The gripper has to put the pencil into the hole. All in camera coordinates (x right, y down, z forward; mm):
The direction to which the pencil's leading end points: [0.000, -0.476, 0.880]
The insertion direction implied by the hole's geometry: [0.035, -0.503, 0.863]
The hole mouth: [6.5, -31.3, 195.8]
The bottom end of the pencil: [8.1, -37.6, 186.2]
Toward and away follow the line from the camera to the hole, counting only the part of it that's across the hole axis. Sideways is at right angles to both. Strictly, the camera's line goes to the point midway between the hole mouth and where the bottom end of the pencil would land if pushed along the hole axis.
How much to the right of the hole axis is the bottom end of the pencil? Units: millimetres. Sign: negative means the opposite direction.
1.9
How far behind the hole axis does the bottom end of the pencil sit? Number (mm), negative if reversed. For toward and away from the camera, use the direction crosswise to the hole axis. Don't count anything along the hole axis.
-10.2
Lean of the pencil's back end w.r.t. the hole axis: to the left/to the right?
Right
